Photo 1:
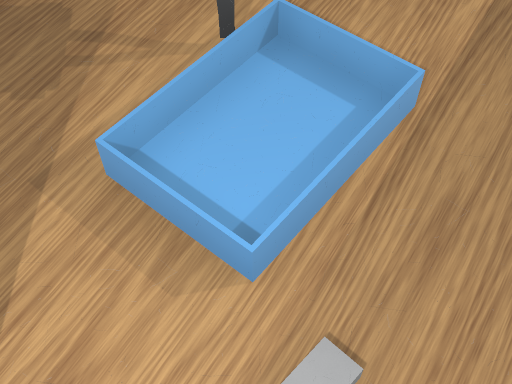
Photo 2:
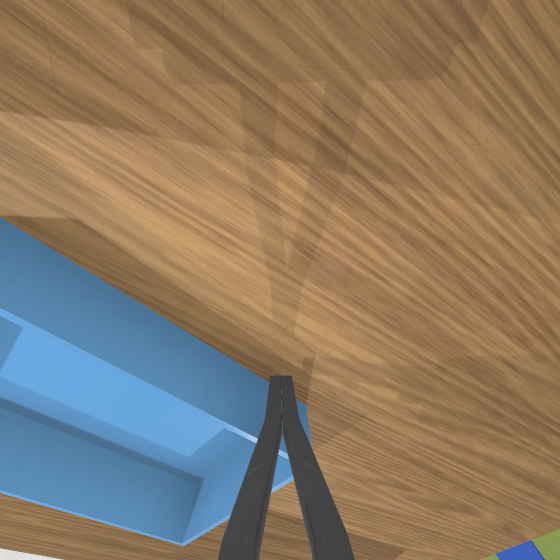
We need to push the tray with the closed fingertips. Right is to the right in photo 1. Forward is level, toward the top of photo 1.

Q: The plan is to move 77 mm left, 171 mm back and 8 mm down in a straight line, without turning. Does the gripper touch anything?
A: Yes
